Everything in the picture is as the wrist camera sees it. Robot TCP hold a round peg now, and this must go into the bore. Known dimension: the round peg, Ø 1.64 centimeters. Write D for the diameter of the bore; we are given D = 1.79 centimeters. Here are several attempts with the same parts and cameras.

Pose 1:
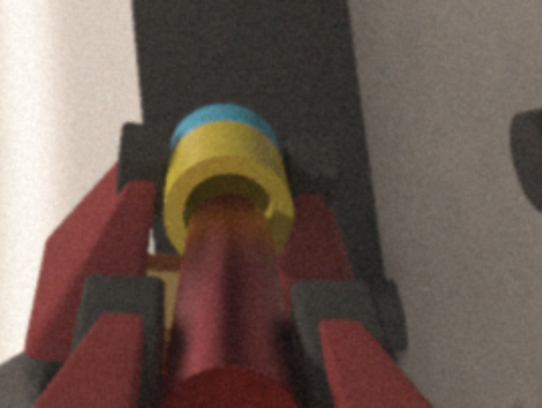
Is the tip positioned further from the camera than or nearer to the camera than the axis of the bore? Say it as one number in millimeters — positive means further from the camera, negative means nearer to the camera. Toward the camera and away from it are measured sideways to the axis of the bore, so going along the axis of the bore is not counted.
+2.3
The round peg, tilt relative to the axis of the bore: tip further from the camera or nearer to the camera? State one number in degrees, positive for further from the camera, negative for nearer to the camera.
+16
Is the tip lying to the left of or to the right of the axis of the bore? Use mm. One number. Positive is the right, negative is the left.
-0.2
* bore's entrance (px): (228, 215)
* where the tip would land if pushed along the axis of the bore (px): (228, 225)

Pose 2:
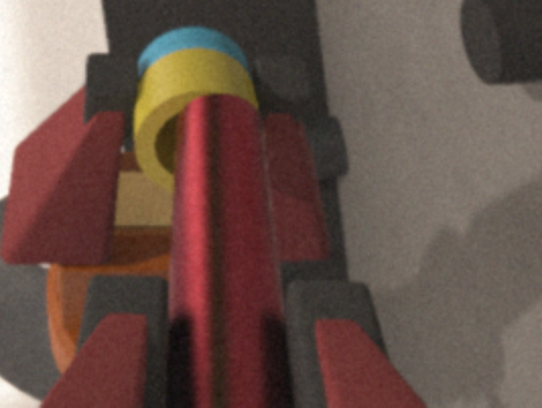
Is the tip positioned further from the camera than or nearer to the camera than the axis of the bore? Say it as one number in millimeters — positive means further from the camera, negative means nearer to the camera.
-5.0
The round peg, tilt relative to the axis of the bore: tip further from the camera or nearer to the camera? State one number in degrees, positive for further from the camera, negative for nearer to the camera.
-4
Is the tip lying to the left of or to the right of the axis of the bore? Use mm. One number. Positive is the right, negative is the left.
+4.1
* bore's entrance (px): (200, 144)
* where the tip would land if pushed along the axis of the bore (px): (218, 121)

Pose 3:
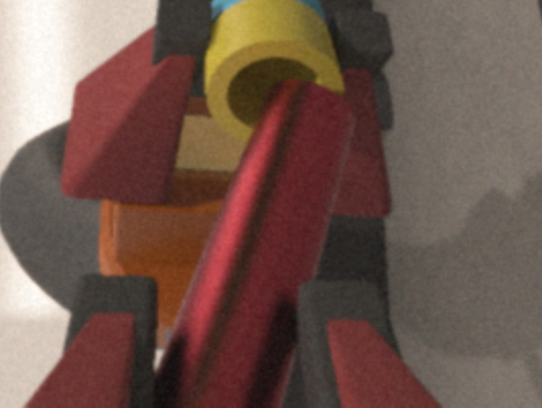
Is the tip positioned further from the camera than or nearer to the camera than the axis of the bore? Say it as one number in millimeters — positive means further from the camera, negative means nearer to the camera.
+1.7
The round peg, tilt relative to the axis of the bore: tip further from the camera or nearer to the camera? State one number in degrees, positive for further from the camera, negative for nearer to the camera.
-5
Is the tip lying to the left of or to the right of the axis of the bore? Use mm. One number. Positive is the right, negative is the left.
+5.6
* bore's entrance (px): (274, 95)
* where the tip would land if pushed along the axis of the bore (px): (306, 98)

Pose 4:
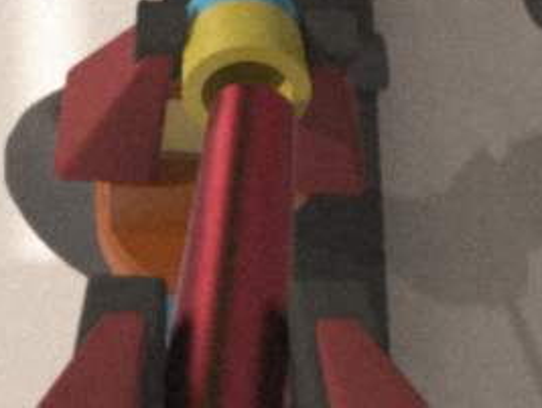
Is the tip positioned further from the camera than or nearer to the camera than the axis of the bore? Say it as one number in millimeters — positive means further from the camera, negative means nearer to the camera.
-1.9
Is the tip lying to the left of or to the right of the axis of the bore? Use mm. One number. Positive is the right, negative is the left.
+0.9
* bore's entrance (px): (246, 95)
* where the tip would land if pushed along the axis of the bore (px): (250, 87)

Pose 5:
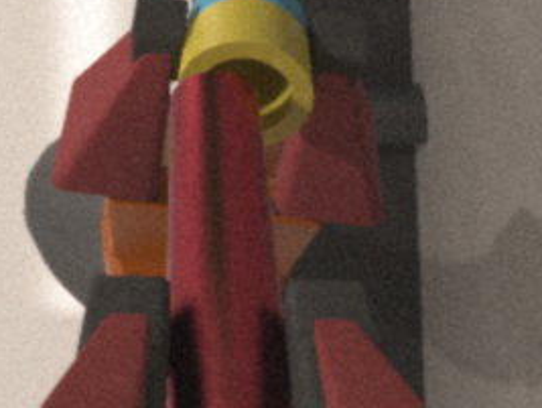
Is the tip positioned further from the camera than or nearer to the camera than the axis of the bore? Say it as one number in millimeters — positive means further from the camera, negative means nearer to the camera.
0.0
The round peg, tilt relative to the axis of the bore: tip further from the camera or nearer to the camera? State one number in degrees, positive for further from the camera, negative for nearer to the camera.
-9
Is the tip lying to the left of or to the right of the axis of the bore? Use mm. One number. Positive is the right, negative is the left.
-5.6
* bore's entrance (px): (244, 96)
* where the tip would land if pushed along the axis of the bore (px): (214, 94)

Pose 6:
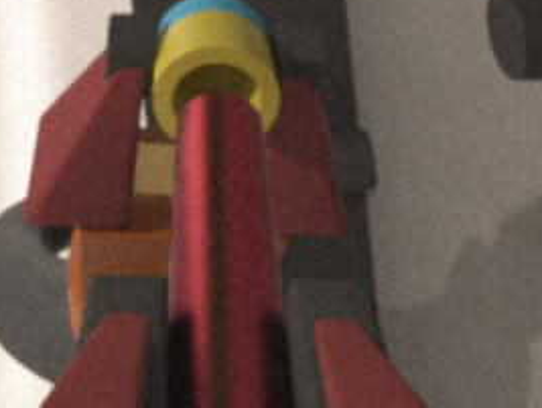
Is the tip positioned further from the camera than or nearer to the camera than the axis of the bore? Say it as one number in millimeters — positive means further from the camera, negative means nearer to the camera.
-0.1
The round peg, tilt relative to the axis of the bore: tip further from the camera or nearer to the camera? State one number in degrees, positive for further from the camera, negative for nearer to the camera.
-6
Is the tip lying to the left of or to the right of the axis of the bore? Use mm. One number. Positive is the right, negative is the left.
+0.2
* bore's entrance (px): (216, 101)
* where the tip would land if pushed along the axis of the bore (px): (217, 100)

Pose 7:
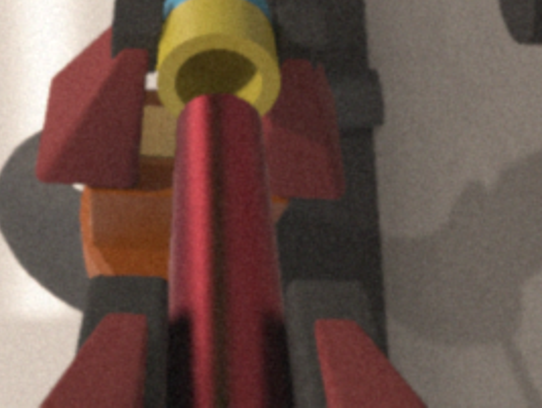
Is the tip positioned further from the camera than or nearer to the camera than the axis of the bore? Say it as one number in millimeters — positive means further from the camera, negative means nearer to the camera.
0.0
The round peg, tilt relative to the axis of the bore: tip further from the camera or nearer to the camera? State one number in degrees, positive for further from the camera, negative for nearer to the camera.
0
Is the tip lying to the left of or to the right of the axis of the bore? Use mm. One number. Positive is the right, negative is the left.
0.0
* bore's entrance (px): (218, 83)
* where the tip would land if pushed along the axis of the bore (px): (218, 83)

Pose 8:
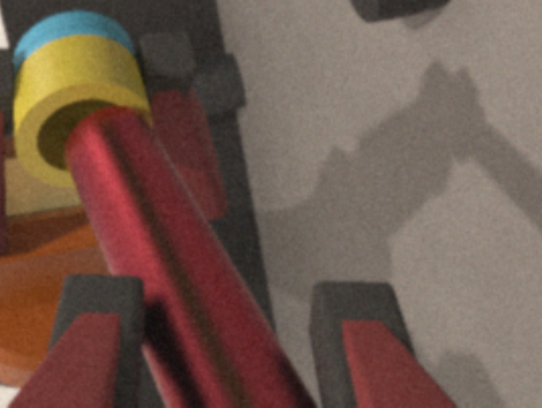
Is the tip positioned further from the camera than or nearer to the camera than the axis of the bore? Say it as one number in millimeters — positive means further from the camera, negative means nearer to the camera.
+0.7
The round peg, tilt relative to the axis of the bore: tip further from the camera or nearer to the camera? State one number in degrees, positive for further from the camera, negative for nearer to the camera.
0
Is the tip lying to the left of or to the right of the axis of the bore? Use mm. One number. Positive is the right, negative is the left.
+3.7
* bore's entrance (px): (85, 136)
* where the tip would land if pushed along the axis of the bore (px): (105, 135)
